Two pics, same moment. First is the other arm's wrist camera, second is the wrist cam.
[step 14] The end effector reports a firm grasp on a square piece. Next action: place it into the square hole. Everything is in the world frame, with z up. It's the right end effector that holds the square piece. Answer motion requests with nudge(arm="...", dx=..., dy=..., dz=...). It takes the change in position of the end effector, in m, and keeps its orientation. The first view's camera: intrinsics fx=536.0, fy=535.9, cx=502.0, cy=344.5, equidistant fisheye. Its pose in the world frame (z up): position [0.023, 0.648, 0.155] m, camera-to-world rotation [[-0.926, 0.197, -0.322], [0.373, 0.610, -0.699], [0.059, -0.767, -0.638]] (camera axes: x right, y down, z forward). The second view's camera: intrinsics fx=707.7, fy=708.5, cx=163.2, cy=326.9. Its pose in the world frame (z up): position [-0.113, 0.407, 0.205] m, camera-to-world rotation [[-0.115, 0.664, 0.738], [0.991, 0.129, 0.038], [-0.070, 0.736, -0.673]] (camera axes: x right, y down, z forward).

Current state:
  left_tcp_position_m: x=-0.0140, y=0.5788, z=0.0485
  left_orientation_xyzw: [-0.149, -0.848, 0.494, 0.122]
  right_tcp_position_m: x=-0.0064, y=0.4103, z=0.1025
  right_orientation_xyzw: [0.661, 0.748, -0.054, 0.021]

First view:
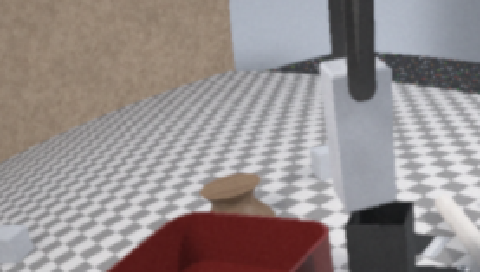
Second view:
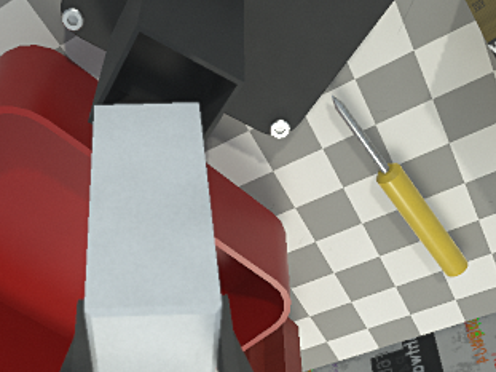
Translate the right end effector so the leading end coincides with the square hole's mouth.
nudge(arm="right", dx=-0.0069, dy=0.0027, dz=-0.0093)
